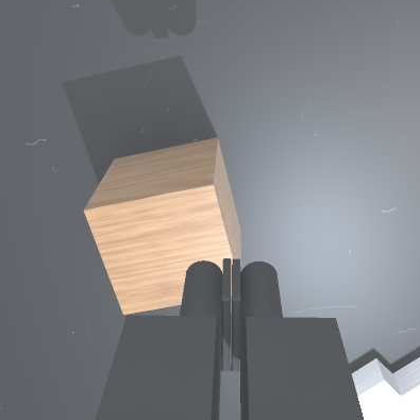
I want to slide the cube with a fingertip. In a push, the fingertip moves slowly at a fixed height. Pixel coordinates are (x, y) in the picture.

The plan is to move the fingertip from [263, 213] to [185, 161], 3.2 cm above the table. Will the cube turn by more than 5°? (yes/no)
yes
